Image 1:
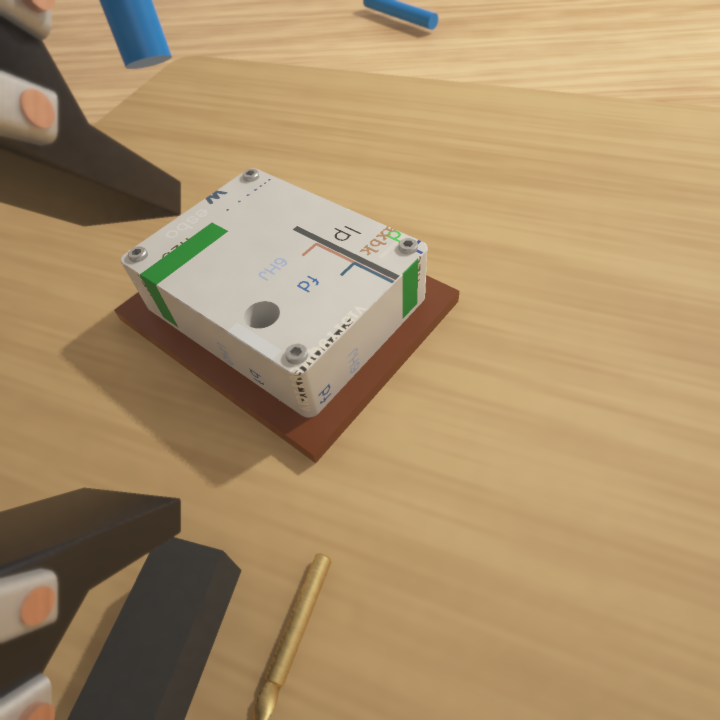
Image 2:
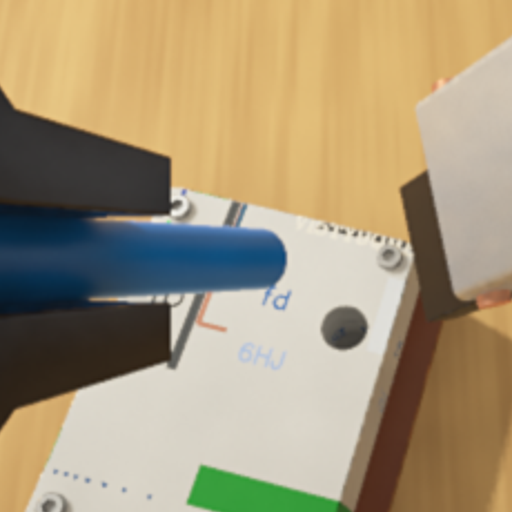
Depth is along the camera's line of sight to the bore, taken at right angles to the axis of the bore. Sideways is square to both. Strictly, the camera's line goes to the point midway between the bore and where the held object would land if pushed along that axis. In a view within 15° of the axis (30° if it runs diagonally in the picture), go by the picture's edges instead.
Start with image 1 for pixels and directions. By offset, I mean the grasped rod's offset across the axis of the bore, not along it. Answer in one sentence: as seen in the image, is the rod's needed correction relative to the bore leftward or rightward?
Its needed correction is rightward.

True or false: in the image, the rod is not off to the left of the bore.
False

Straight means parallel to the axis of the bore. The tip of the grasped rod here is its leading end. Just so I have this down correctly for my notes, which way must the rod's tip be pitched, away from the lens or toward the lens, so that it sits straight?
Away

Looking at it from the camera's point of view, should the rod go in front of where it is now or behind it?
front
